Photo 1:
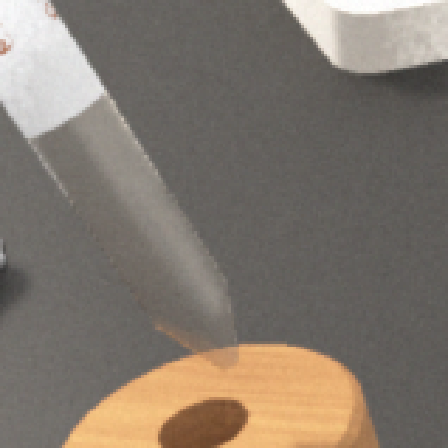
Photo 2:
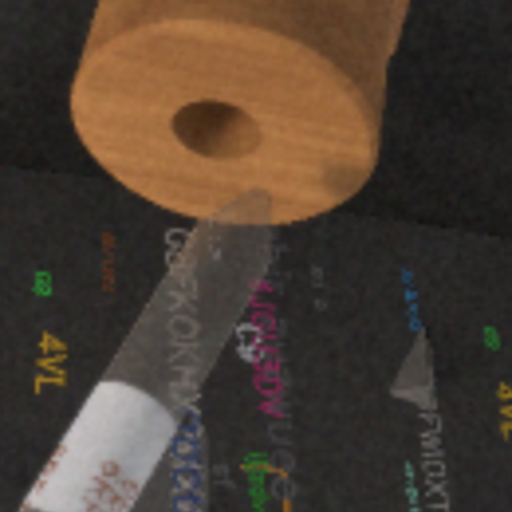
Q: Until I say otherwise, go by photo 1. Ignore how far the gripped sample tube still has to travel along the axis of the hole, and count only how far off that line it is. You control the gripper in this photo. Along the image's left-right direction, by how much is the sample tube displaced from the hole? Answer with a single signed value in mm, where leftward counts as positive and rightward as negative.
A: -6 mm
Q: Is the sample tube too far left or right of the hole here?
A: right
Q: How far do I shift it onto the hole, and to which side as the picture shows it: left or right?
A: 6 mm to the left
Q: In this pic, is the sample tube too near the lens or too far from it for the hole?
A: Too near
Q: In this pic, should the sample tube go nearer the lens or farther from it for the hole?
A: Farther
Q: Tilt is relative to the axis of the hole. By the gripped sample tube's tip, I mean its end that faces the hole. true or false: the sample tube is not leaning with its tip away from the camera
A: true
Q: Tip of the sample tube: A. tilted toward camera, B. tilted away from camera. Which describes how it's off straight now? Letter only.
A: A
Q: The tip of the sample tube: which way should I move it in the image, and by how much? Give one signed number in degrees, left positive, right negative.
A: 12°
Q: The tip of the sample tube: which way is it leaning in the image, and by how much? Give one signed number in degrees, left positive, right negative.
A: -12°
